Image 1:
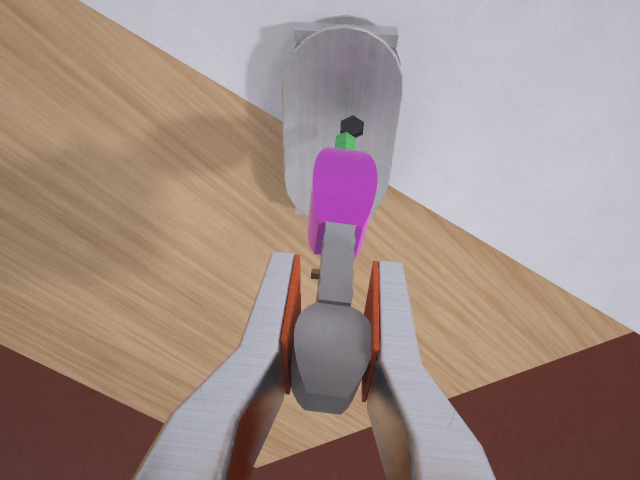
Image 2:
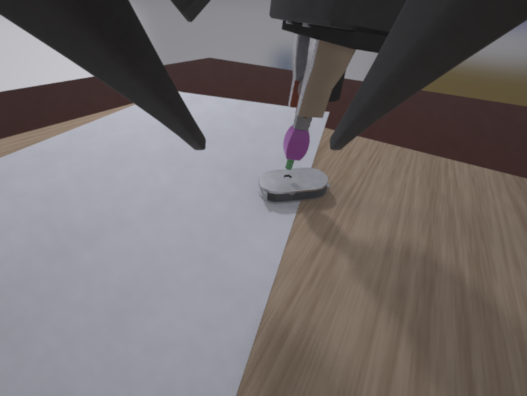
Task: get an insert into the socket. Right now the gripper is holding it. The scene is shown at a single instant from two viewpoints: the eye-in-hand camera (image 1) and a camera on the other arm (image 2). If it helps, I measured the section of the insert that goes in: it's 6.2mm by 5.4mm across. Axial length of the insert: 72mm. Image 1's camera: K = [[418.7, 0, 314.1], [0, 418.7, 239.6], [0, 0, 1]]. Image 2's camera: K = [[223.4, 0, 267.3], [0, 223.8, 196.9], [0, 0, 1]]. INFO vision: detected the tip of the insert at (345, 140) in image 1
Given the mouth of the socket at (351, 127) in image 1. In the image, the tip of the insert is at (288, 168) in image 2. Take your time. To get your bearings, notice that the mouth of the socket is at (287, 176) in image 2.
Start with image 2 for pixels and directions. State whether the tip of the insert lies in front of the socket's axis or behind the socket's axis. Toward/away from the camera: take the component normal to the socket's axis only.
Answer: In front
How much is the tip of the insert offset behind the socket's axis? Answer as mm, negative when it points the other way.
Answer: -2
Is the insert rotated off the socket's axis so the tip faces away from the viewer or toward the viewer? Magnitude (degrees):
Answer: 3 deg toward
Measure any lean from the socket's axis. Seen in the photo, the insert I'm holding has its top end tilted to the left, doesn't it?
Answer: No
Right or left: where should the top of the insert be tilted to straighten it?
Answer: left
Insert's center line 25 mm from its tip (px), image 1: (340, 204)
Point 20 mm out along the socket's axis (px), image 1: (350, 160)
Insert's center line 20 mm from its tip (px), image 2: (294, 147)
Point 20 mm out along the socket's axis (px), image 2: (289, 157)
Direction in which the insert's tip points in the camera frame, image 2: [-0.20, 0.78, 0.60]
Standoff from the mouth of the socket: 10 mm
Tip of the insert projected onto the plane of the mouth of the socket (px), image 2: (287, 177)
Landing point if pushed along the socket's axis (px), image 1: (346, 125)
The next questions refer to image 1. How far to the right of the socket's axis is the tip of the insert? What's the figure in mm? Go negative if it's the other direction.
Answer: -2
